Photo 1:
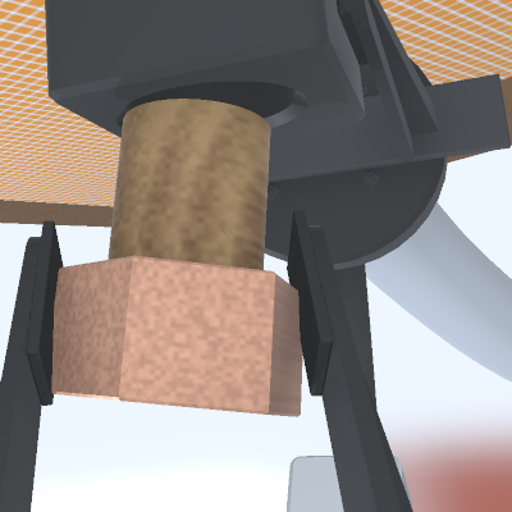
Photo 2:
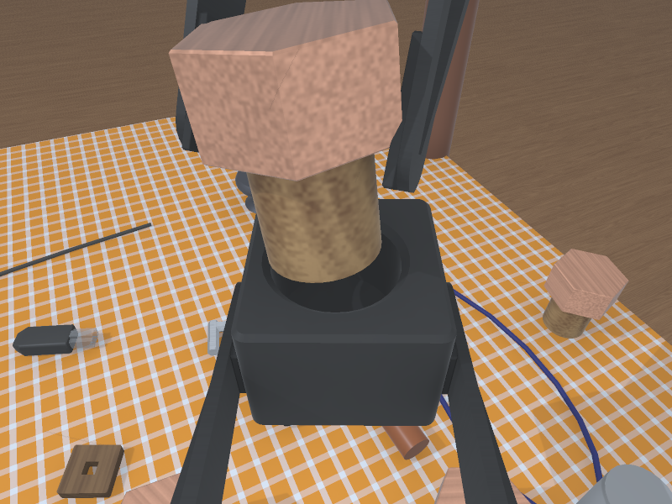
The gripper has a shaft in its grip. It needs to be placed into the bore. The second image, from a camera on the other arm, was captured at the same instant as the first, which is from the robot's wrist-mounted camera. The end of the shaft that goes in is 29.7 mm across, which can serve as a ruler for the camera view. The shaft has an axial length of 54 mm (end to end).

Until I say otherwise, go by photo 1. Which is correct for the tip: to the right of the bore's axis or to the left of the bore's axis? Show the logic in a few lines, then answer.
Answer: Tip at (196,128), bore at (210,114)
Gap along the axis ≈ 2.6 mm
Pushed straight in, it lands at (195,115)
Its miss has a component of 15.6 px left
Scale that way ≈ 4.96 px/mm
Offset = 15.6 / 4.96 = 3.1 mm
So: left
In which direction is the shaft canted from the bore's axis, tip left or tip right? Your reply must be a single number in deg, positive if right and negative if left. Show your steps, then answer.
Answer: Tip at (196,128)
50 mm back along its center line: (175,383)
If it were straight, that would be at (216,383)
The difference has a component of 39.5 px left
At about 5.38 px/mm, that's 39.5 / 5.38 = 7.3 mm
Its tail end leans asin(7.3 / 50) = 8° that way, so its tip points right
So: 8
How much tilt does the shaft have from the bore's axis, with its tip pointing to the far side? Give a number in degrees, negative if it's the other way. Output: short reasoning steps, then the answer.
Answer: If it were straight, the shaft would be seen about 74° from end-on
It's seen about 69° from end-on
Its tail end leans 74 - 69 = 5° to the near side, so its tip points to the far side
So: 5
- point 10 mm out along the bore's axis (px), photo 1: (214,162)
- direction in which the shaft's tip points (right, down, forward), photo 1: [0.09, -0.96, 0.27]
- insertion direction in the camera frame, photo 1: [-0.06, -0.98, 0.20]
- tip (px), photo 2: (324,246)
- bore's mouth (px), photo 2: (335,256)
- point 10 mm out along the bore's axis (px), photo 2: (335,227)
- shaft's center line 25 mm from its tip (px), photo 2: (309,157)
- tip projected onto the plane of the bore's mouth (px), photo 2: (324,253)
